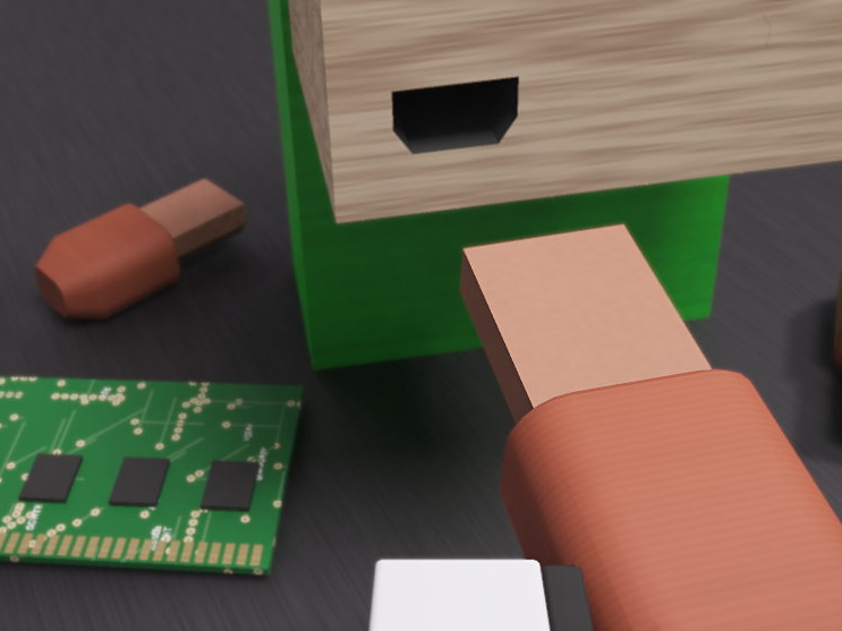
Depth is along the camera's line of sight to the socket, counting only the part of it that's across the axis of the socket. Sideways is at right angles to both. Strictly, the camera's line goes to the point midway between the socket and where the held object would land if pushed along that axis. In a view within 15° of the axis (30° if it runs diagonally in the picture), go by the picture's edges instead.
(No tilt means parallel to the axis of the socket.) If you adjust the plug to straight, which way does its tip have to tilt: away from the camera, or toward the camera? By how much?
Away from the camera, 9 degrees
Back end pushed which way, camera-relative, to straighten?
Toward the camera.
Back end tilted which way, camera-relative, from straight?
Away from the camera.
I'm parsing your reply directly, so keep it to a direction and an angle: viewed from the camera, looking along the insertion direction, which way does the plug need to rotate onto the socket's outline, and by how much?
counterclockwise 2°
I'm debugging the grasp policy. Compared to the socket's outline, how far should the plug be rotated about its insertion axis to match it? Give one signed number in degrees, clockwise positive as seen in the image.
-2°
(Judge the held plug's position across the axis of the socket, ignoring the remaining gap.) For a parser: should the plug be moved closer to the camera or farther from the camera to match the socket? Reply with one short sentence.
It should be moved farther from the camera.
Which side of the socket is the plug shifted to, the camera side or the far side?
The camera side, 3 mm.
